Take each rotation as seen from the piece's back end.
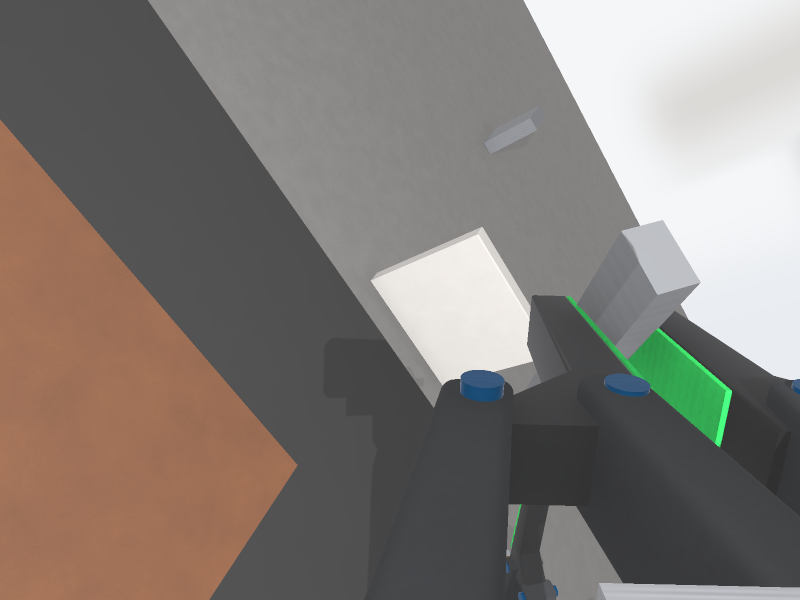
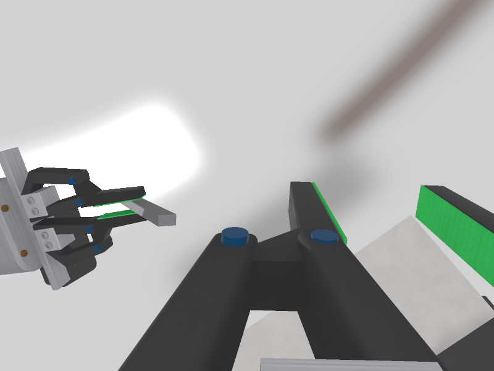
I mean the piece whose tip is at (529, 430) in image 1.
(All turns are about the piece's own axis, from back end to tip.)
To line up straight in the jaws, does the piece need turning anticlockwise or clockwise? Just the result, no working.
clockwise

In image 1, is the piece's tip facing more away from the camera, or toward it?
away

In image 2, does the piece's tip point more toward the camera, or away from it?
toward

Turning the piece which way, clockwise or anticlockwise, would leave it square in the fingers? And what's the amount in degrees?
19° clockwise
